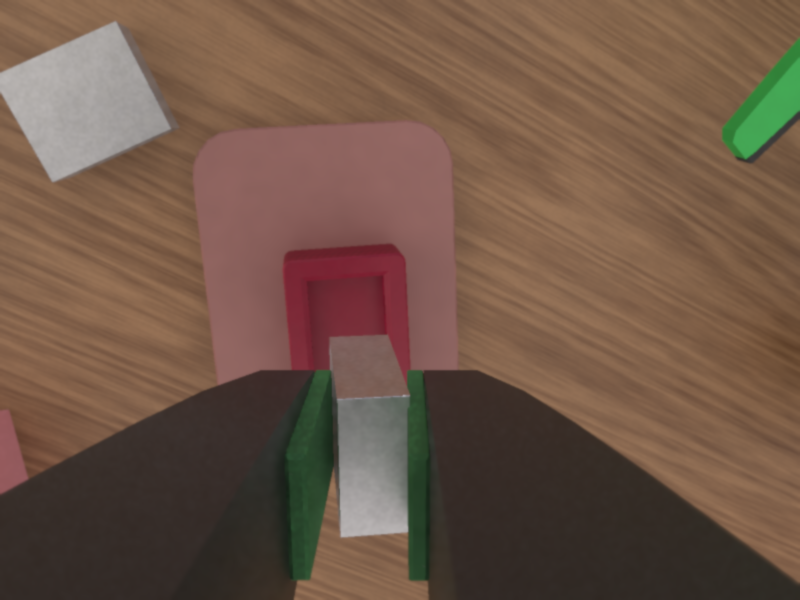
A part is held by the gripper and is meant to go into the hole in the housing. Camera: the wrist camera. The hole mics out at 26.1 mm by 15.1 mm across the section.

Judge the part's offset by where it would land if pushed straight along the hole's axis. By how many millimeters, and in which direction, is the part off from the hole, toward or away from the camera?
0.8 mm away from the camera
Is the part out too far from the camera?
Yes
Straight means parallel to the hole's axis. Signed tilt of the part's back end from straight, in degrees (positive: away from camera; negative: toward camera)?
+2°
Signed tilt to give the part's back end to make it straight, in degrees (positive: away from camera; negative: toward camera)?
-2°
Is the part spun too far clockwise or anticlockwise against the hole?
clockwise
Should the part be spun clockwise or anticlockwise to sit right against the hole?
anticlockwise
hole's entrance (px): [350, 343]
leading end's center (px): [359, 394]
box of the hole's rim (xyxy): [306, 276, 391, 407]
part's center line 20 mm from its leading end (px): [371, 452]
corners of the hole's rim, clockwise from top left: [306, 282], [384, 276], [391, 400], [317, 407]
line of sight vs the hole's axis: 18 degrees
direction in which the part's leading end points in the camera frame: [-0.13, -0.28, 0.95]
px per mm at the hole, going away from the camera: 4.8
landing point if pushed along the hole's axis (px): [349, 347]
